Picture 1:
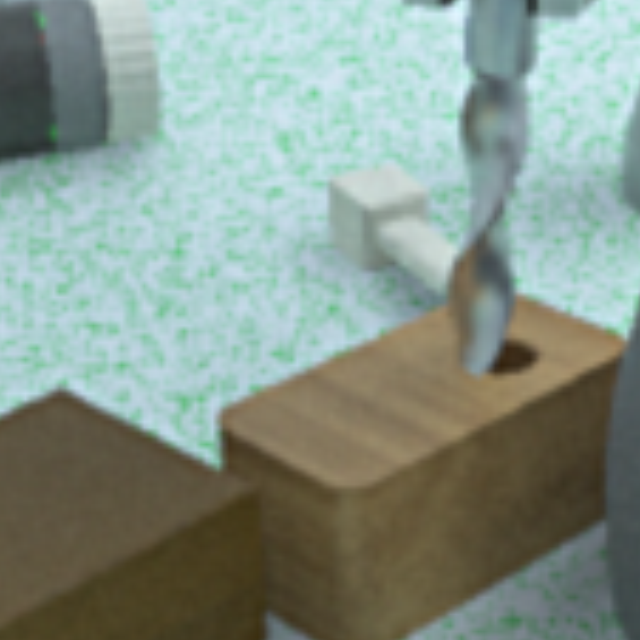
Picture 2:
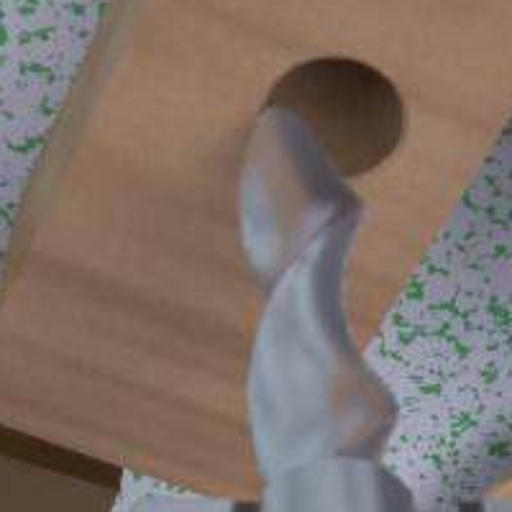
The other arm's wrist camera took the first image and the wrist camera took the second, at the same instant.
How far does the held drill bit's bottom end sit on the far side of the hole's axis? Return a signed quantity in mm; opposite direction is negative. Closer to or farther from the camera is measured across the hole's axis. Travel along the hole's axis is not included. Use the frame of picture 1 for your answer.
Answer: -1.9
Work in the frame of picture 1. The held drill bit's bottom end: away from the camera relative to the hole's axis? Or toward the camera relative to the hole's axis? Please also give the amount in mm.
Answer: toward, 1.9 mm
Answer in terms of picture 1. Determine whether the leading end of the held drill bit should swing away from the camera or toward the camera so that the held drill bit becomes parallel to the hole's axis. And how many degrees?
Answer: away, 0.9 degrees
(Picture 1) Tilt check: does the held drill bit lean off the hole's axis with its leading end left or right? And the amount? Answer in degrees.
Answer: left, 4.8 degrees
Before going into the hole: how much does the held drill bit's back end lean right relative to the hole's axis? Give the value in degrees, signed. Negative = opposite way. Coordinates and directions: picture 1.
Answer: 4.8
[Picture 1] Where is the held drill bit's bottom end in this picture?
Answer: [474, 359]
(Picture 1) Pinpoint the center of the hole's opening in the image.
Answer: [499, 355]
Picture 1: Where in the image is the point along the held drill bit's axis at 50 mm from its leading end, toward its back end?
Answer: [501, 44]
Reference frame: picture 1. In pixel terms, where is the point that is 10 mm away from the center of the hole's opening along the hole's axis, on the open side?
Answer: [498, 296]
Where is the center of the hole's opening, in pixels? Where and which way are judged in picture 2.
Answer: [333, 122]
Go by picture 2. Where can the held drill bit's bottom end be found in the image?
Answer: [298, 155]
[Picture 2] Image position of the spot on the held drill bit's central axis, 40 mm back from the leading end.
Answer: [328, 451]
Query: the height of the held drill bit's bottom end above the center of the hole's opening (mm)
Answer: 0.4 mm
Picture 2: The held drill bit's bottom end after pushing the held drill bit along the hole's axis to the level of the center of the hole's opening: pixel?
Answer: [298, 153]
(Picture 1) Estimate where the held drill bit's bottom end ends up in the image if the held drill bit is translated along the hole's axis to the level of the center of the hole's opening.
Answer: [474, 361]
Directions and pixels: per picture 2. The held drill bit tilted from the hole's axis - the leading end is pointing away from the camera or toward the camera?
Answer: away
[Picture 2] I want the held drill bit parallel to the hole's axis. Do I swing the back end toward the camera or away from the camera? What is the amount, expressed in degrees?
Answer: away, 2.5 degrees
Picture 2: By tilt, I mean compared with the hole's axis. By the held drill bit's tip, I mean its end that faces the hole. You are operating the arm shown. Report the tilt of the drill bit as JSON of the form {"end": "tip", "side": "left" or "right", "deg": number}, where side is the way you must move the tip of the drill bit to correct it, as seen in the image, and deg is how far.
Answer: {"end": "tip", "side": "right", "deg": 4.2}
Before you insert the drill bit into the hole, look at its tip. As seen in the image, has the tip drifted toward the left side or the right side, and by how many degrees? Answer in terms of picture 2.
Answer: The left side, 4.2 degrees
